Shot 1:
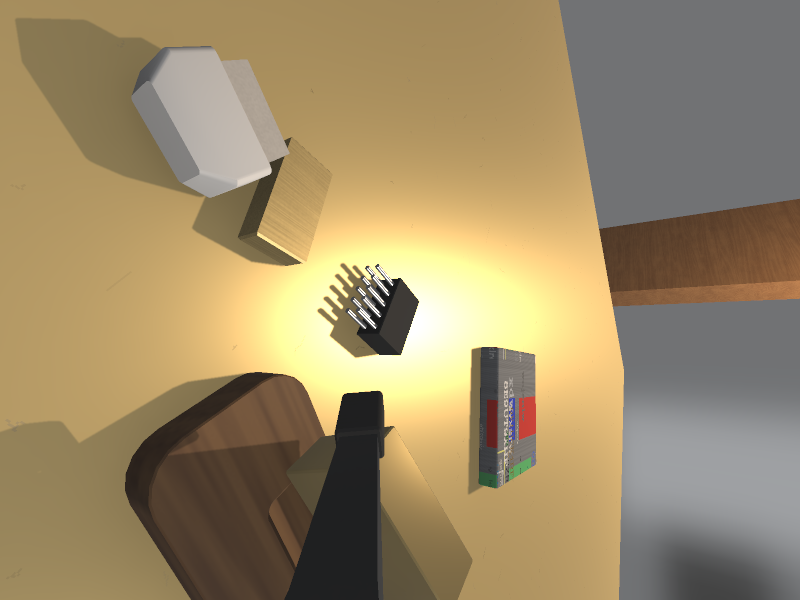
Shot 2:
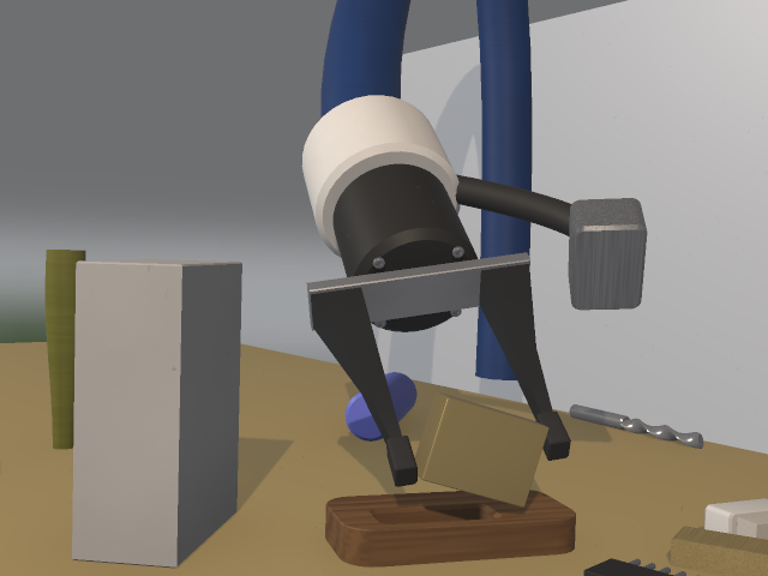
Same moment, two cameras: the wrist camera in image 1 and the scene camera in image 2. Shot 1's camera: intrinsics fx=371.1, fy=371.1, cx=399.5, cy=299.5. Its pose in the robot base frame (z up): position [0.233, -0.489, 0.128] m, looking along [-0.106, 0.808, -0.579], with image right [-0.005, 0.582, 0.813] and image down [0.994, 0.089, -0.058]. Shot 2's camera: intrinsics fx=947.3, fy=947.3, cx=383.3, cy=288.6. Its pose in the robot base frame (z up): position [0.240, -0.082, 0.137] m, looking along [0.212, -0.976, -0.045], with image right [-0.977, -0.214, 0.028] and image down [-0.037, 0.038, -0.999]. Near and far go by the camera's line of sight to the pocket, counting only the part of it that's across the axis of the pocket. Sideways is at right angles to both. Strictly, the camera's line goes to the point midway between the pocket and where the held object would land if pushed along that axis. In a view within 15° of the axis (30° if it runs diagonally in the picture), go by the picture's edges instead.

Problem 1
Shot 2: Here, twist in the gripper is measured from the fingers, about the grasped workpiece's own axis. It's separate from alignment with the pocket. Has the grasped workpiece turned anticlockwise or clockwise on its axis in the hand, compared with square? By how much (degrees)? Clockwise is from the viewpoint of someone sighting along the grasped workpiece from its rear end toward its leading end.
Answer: 7° anticlockwise
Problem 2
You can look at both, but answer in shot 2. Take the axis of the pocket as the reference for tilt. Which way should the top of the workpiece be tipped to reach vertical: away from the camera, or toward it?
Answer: toward
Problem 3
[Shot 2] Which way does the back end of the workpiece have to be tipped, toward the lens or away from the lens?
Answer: Toward the lens
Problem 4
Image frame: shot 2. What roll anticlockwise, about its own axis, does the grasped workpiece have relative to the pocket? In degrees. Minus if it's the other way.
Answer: -1
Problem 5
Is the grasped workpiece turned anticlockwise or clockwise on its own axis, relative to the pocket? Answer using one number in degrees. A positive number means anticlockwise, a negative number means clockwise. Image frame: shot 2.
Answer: -1
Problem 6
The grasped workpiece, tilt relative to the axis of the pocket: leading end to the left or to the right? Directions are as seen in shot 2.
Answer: left
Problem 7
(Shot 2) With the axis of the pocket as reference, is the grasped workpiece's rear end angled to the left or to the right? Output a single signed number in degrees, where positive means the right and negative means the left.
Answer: 16
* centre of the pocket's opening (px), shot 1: [320, 542]
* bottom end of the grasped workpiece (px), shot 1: [341, 512]
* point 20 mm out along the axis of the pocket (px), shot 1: [374, 567]
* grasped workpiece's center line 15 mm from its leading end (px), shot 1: [378, 515]
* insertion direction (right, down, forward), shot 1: [-0.81, 0.06, 0.58]
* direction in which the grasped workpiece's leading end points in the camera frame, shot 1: [-0.71, 0.32, 0.63]
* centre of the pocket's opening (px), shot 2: [435, 513]
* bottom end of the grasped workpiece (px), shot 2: [467, 489]
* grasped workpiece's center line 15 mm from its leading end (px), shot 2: [480, 448]
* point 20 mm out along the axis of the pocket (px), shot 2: [437, 457]
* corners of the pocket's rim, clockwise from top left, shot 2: [371, 510], [482, 504], [500, 516], [384, 523]
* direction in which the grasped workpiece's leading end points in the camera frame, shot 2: [-0.30, 0.95, -0.03]
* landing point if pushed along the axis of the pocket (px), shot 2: [466, 515]
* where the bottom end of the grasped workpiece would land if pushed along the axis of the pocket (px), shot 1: [318, 504]
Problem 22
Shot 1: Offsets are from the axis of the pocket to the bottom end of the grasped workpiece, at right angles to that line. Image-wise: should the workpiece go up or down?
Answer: Down
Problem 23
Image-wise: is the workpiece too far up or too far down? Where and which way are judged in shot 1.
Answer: Too far up
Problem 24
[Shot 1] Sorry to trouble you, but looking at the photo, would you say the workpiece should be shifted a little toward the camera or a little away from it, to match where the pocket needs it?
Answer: away
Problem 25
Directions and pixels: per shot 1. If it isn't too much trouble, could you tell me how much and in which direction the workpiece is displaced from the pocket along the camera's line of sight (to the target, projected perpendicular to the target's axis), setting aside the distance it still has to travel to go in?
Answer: 7.0 mm toward the camera
